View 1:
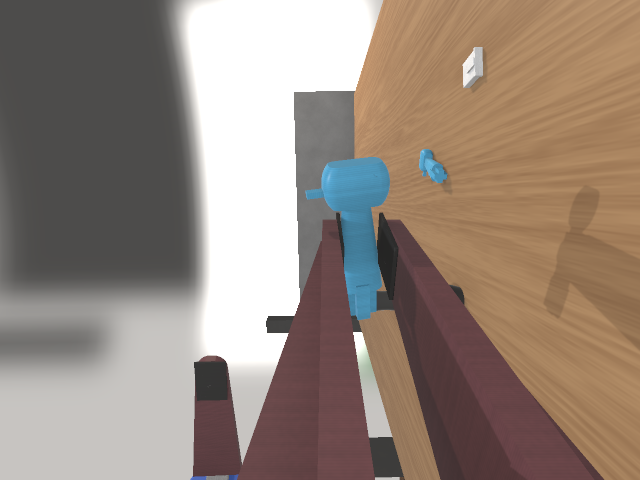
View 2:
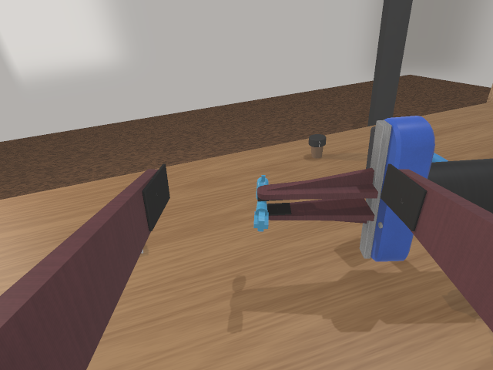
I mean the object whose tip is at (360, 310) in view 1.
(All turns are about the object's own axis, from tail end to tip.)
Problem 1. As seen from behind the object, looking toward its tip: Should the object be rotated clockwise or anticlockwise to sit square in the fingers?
clockwise

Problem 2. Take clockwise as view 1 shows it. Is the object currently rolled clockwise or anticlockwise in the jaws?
anticlockwise
